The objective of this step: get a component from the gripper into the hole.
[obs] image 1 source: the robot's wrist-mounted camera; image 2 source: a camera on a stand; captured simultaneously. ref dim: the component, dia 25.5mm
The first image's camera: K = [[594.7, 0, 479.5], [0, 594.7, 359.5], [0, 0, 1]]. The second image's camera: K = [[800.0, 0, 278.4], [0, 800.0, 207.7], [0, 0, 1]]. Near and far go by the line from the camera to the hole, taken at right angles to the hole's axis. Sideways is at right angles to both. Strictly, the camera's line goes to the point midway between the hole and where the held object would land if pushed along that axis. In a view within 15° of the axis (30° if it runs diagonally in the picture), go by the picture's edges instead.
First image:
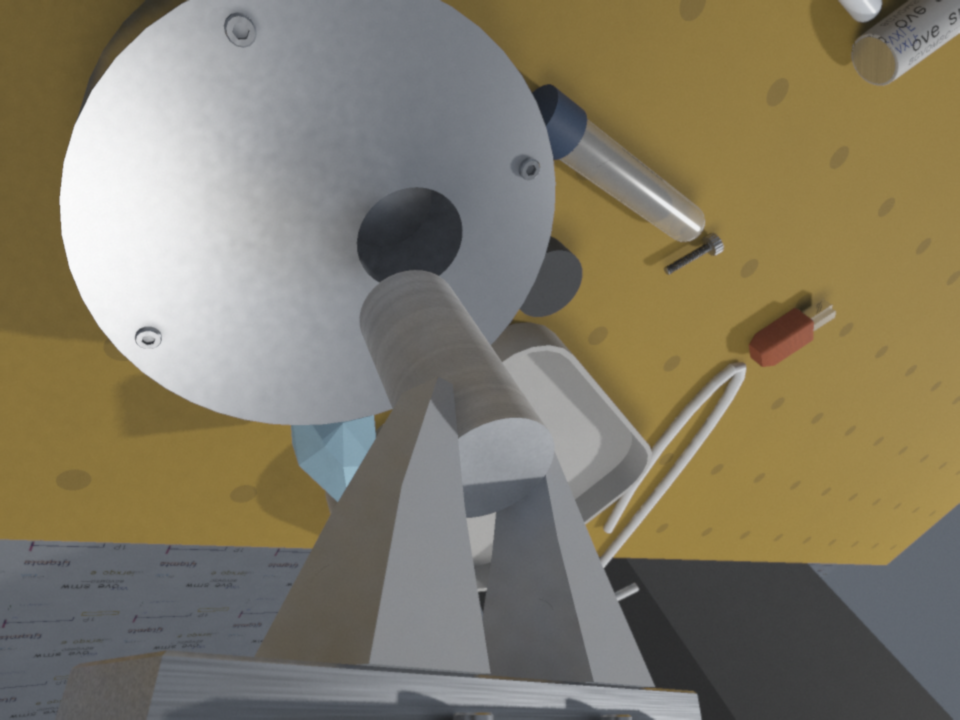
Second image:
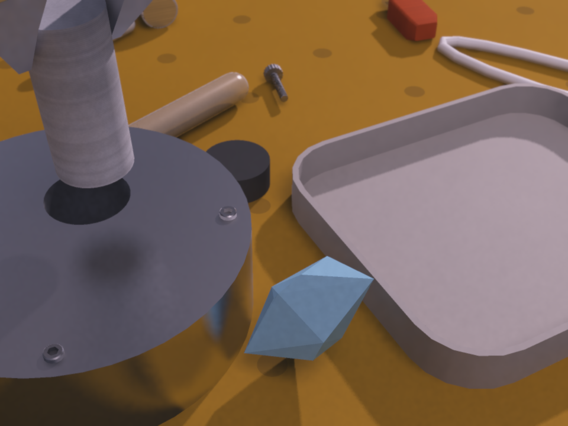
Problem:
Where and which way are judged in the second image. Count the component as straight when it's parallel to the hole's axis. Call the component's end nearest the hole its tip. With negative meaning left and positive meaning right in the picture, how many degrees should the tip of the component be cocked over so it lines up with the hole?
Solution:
-2°
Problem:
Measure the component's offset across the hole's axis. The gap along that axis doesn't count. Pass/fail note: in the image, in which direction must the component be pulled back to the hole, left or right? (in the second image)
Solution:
Left
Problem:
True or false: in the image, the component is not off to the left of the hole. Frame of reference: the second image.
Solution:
True
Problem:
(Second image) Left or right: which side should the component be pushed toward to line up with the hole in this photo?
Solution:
left
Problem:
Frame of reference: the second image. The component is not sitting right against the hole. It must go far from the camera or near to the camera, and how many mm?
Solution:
Far from the camera, by 11 mm.
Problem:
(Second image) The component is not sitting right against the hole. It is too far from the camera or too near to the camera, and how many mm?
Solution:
Too near to the camera, by 11 mm.
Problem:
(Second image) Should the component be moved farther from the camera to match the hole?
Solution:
Yes
